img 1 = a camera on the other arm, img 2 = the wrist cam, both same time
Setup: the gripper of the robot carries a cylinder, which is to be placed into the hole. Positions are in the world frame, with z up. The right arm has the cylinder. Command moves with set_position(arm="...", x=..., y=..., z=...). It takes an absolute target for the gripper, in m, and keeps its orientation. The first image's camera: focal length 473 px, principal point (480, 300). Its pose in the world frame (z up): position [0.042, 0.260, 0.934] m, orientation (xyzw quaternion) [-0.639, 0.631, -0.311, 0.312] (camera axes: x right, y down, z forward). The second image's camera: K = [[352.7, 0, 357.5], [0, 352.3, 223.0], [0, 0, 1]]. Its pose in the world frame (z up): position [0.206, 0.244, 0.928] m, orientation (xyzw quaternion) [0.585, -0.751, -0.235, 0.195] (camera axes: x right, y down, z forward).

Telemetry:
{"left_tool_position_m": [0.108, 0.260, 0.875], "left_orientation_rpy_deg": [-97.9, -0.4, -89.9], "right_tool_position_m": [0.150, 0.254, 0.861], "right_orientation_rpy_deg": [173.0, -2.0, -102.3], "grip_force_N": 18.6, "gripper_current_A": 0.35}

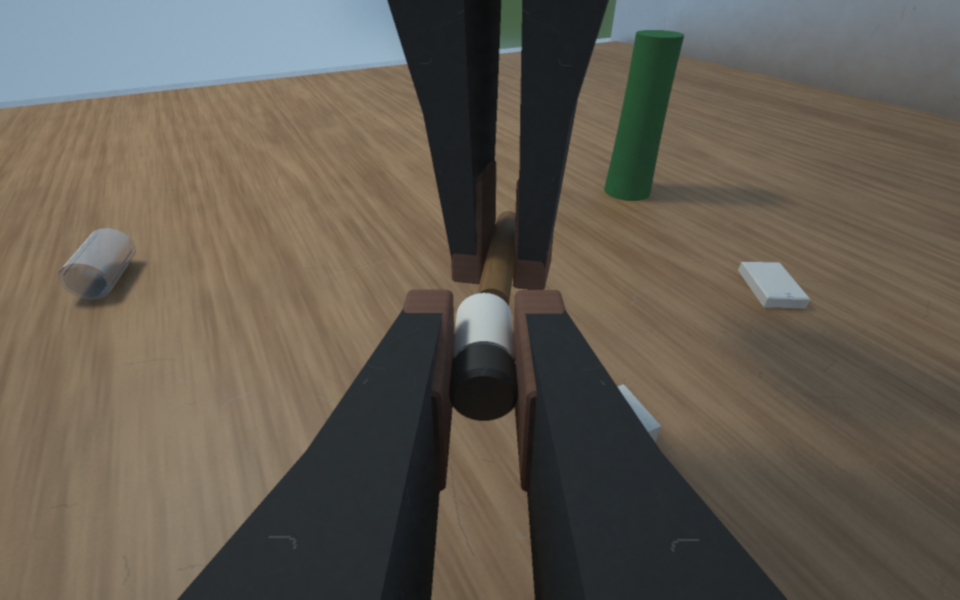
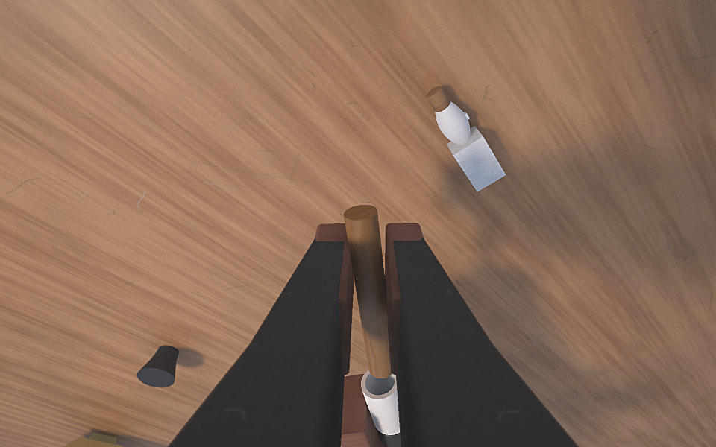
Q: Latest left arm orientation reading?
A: [-97.9, -0.4, -89.9]
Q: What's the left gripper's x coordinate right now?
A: 0.108 m
